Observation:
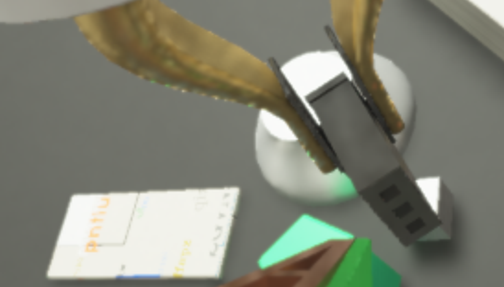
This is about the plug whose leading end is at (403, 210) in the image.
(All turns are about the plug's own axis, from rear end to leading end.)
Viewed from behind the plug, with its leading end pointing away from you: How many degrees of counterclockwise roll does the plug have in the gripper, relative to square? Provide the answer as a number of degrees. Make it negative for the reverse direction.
-4
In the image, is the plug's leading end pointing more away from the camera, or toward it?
toward
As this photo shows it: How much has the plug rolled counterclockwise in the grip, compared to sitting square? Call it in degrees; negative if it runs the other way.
4
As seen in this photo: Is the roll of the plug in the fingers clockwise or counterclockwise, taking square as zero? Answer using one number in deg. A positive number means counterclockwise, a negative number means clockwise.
4
